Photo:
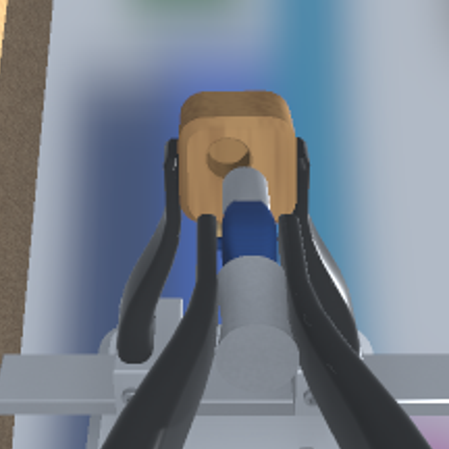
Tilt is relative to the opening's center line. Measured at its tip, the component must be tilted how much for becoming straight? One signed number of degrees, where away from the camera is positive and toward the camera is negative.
+6.0°
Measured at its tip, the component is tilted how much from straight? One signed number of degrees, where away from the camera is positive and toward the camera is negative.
-6.0°
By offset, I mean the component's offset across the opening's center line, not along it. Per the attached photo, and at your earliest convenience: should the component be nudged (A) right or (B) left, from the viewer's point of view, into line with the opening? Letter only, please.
B
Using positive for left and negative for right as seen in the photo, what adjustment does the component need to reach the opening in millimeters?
+3.1 mm
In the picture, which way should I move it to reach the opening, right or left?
left
